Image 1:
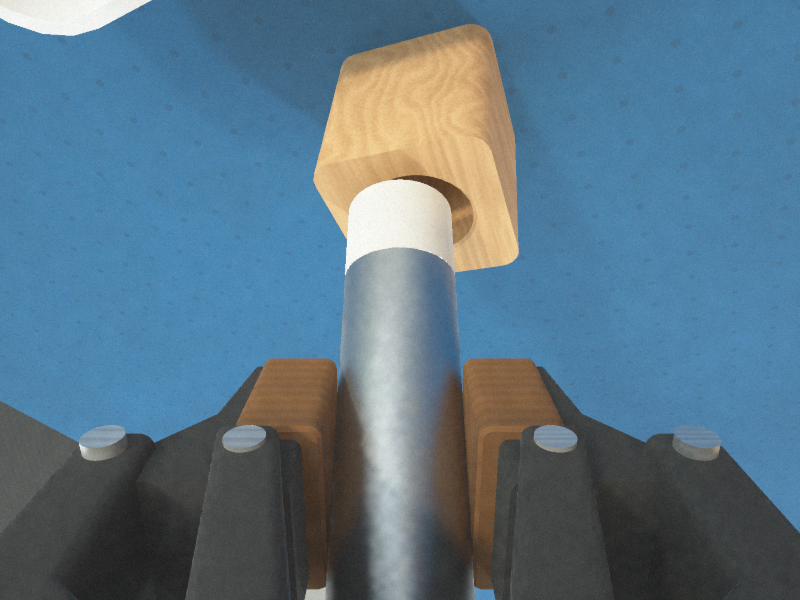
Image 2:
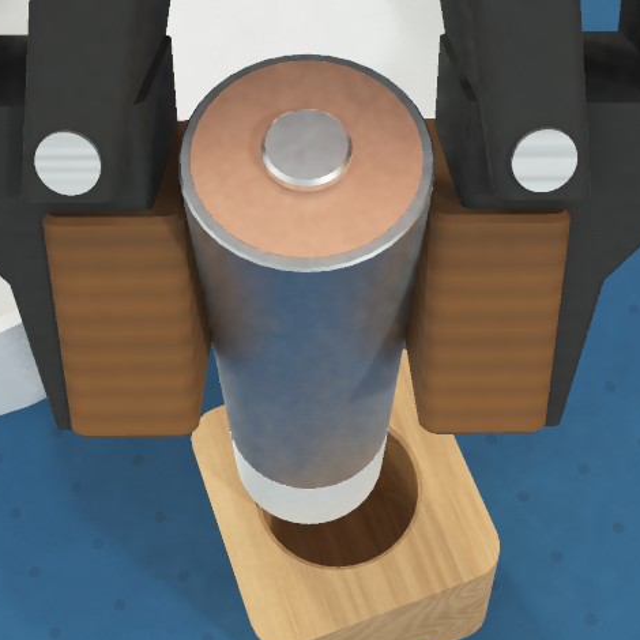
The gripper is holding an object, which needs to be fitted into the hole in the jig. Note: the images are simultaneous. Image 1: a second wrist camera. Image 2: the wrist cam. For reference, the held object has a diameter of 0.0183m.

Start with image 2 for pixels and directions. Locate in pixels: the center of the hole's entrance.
(338,488)

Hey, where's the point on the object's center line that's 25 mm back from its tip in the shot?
(308,376)

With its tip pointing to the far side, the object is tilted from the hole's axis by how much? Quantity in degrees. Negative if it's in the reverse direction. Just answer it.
4

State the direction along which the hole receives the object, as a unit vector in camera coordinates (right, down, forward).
[0.08, 0.41, 0.91]

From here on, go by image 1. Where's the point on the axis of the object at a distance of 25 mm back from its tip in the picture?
(400,335)

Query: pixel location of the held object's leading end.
(400,214)

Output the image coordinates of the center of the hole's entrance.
(419,218)

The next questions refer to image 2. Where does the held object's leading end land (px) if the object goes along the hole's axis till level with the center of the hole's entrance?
(311,462)

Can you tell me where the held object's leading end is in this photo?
(309,454)

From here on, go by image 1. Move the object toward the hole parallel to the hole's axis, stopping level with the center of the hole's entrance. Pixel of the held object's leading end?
(401,203)

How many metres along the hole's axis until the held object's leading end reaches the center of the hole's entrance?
0.0029 m

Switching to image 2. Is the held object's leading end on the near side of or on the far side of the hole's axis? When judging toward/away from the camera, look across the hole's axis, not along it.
Far side

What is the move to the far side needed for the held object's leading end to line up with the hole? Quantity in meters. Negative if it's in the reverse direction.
-0.0042

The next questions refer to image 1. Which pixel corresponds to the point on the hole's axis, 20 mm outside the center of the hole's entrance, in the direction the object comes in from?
(410,304)

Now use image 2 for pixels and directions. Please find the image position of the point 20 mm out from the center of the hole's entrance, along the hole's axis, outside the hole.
(325,426)

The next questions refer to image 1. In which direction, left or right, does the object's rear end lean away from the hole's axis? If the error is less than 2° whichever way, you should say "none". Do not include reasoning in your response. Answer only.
Right

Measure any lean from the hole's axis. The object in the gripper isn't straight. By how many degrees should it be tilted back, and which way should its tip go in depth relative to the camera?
2°, tip away from the camera

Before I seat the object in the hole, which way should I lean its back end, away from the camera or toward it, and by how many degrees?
Toward the camera, by 2 degrees.
